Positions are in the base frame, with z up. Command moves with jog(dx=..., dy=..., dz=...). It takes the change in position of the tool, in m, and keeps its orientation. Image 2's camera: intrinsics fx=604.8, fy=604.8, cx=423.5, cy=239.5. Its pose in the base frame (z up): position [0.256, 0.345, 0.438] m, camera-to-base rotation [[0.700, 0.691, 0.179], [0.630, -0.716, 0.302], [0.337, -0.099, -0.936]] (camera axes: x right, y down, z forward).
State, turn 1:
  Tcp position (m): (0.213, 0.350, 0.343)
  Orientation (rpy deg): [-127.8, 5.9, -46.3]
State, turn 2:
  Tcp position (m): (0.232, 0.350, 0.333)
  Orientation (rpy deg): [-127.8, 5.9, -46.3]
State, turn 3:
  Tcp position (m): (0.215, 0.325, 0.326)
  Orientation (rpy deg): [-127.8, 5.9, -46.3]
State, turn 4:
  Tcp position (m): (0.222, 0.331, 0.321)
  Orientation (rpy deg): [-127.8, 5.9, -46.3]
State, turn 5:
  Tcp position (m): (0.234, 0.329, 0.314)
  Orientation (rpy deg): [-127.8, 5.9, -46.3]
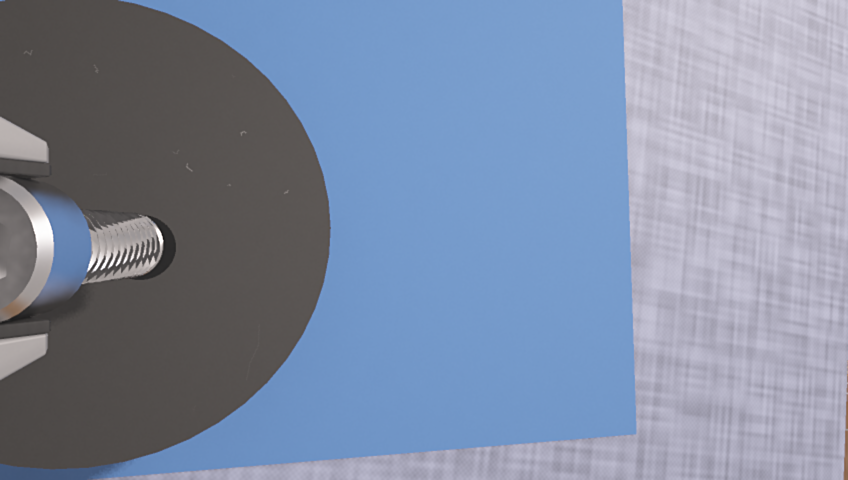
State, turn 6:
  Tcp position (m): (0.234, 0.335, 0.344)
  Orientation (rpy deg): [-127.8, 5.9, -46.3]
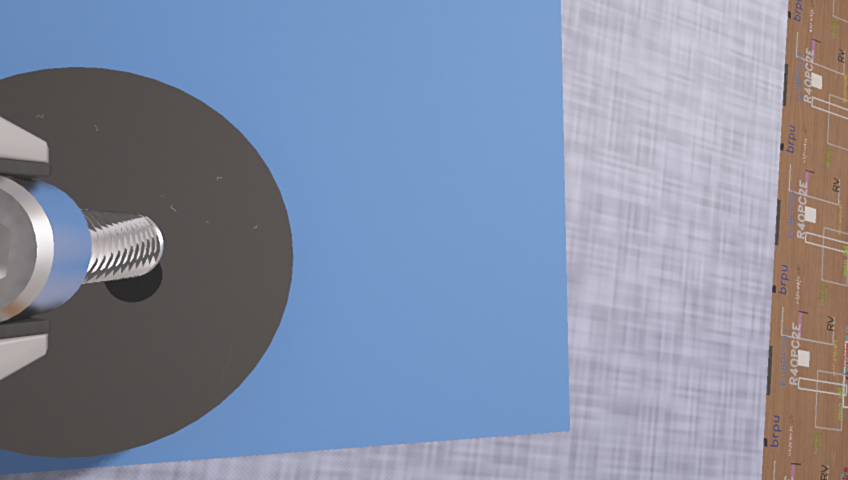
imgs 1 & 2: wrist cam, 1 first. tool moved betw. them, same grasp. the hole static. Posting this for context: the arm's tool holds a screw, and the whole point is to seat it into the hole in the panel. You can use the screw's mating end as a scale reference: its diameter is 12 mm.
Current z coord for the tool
0.344

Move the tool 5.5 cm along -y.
jog(dx=0.000, dy=-0.055, dz=0.000)

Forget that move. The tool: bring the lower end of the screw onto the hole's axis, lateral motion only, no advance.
jog(dx=-0.001, dy=-0.006, dz=0.000)

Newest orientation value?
[-127.8, 5.9, -46.3]
